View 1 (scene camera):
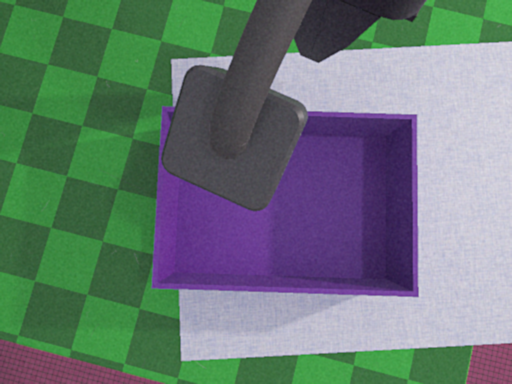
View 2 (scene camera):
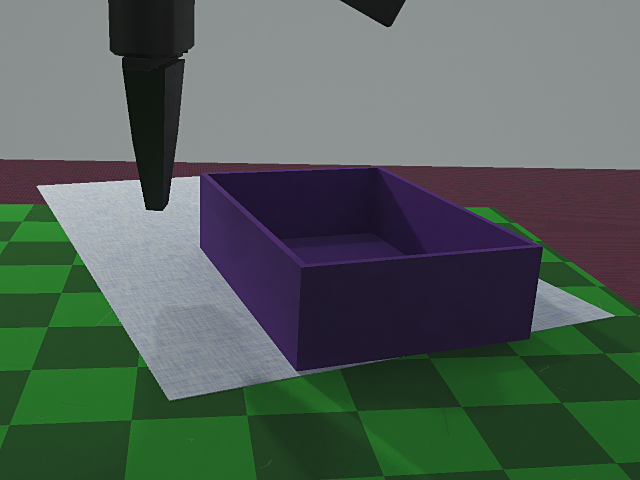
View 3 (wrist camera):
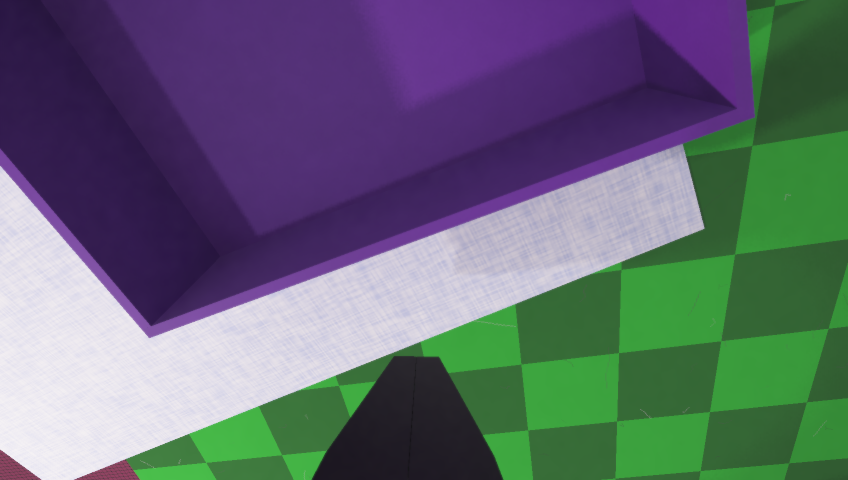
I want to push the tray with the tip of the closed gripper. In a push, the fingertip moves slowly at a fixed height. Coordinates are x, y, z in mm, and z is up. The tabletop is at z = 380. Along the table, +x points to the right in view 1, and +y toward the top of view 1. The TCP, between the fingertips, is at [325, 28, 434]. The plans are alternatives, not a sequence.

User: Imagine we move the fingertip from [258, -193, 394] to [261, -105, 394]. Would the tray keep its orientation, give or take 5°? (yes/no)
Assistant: no

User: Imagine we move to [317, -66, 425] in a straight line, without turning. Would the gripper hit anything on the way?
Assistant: Yes.
